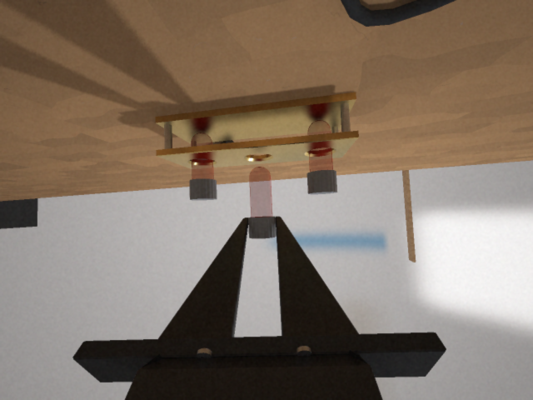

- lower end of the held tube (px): (259, 166)
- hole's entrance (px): (258, 157)
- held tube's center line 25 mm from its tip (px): (261, 200)
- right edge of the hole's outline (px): (271, 157)
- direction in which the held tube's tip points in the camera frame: [-0.05, -1.00, 0.05]
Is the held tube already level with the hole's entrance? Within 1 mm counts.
no
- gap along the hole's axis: 6.8 mm
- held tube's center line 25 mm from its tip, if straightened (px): (260, 200)
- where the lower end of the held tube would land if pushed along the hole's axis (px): (259, 157)
